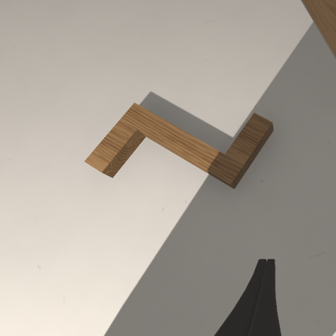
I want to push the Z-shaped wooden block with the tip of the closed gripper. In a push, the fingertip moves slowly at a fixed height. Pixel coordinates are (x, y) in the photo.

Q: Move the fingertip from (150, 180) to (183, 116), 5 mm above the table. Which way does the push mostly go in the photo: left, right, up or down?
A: up

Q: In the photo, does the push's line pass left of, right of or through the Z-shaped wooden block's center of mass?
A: Left of it

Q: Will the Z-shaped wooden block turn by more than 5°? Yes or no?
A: Yes
